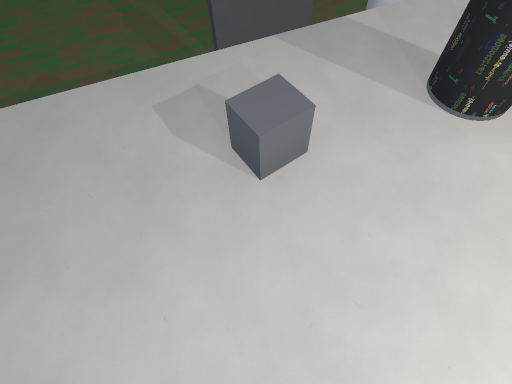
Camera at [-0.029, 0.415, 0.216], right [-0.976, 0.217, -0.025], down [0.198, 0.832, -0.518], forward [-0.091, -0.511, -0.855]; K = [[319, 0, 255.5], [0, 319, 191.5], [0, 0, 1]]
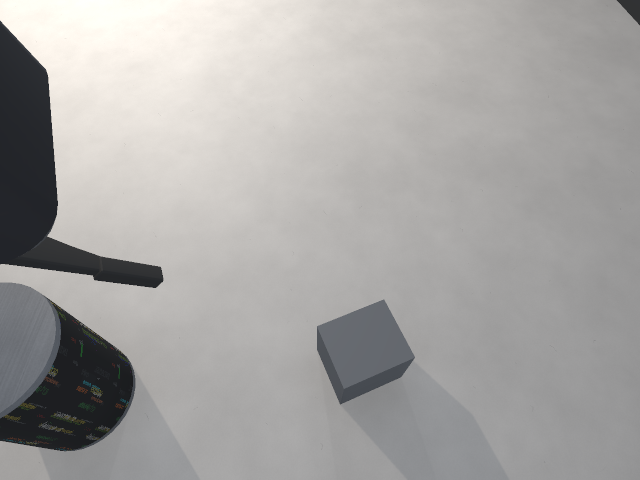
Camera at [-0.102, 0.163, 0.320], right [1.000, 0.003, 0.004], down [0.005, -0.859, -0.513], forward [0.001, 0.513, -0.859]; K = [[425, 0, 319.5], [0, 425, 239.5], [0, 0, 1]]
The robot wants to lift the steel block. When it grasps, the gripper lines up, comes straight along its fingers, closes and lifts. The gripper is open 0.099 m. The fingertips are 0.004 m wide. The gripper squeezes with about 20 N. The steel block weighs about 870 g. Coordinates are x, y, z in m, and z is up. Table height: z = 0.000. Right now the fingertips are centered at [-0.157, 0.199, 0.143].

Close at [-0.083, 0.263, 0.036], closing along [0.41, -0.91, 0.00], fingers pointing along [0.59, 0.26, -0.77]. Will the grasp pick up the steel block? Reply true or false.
true
